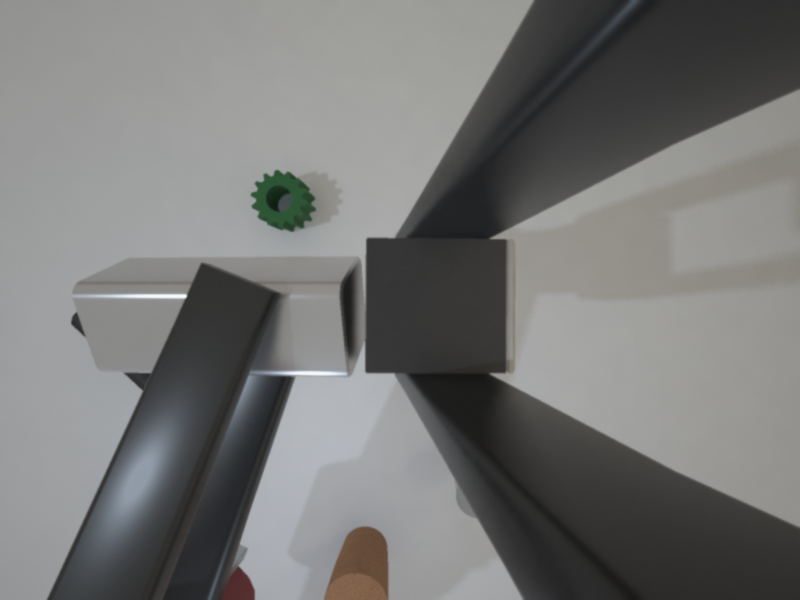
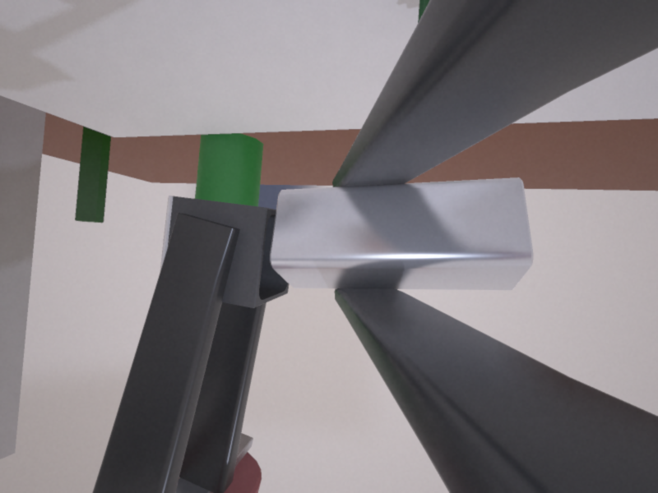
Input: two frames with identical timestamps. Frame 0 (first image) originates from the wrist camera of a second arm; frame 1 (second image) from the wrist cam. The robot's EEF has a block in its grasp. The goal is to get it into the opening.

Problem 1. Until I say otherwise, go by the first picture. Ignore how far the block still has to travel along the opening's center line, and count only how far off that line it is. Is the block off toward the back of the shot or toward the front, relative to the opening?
Toward the back

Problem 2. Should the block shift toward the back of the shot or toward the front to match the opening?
Toward the front

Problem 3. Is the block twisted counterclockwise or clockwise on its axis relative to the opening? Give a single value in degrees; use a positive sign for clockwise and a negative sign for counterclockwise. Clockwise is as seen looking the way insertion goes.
24
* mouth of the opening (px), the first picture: (367, 305)

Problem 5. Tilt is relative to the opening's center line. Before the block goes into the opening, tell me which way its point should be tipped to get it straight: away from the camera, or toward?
Away

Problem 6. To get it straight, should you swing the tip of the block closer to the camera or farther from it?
farther

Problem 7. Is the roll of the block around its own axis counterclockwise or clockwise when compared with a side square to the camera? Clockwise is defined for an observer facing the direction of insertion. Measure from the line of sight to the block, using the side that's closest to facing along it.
clockwise
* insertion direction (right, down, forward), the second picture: [-0.97, -0.14, 0.22]
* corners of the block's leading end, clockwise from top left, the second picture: (279, 188), (301, 223), (294, 288), (268, 263)
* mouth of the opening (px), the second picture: (278, 256)

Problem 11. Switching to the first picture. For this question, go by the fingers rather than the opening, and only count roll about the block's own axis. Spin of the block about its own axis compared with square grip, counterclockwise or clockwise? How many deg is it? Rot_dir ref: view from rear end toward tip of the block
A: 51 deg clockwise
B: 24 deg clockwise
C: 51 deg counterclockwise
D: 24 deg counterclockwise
B
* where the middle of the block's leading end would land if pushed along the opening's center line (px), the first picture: (367, 314)
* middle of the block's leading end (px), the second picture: (287, 241)
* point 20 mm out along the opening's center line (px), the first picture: (291, 305)
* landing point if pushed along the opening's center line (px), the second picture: (278, 239)
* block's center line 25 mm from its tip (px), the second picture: (360, 239)
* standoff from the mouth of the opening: 3.2 mm
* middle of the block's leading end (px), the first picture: (356, 314)
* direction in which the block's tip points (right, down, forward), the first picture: [0.99, 0.00, -0.11]
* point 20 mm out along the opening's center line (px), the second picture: (334, 264)
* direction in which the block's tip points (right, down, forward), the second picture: [-0.97, 0.01, 0.22]
